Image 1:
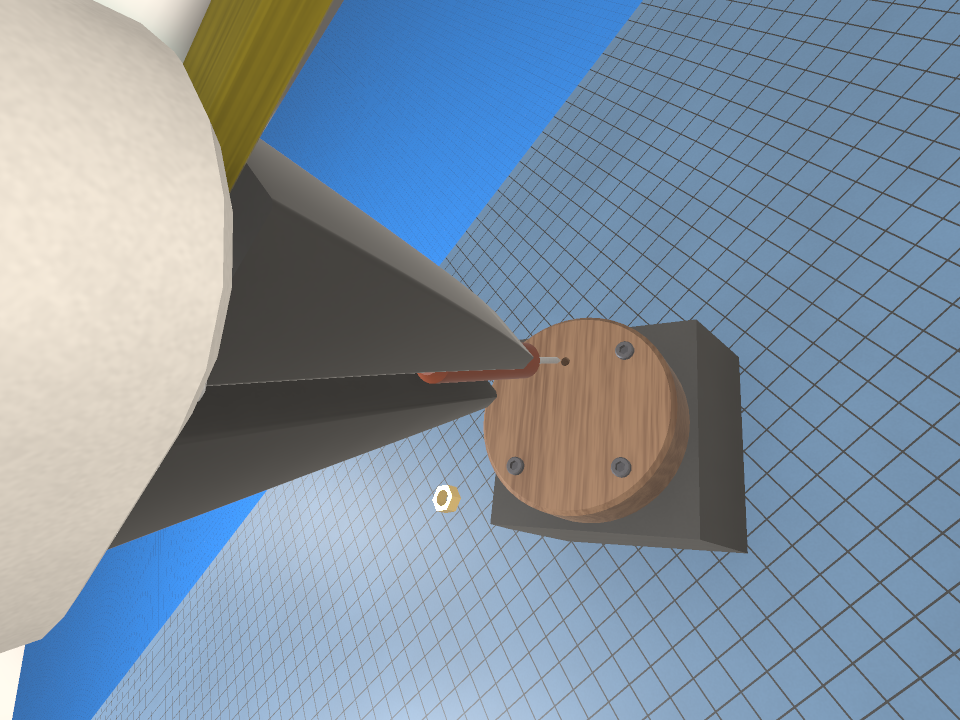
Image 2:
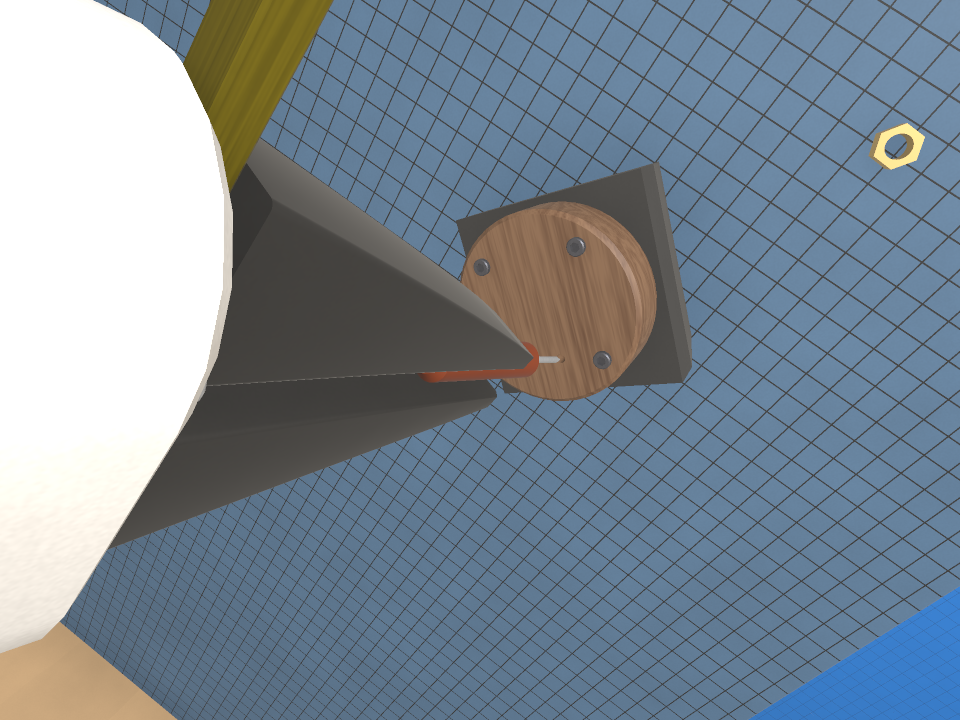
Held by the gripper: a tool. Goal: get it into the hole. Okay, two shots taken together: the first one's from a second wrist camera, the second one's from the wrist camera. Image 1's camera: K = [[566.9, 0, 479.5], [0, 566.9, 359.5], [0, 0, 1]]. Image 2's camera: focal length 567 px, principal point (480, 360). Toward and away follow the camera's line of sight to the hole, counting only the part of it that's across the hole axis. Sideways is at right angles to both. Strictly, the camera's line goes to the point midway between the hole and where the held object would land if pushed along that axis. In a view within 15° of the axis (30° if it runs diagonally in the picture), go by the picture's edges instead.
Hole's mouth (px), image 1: (565, 361)
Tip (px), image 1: (560, 360)
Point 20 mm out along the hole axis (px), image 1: (540, 338)
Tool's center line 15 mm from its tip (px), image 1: (540, 360)
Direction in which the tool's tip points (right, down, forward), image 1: [0.54, 0.00, 0.84]
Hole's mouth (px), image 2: (560, 358)
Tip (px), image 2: (559, 359)
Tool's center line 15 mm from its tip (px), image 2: (539, 359)
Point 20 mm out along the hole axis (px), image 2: (535, 380)
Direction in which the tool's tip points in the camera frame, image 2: [0.54, 0.00, 0.84]
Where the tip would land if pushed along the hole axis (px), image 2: (562, 357)
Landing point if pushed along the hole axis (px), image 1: (563, 362)

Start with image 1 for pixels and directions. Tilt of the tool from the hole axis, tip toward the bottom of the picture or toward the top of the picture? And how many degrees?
Up, 16 degrees

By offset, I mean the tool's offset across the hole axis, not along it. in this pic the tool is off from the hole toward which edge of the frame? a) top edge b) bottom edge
b

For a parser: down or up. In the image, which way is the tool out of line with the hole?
down
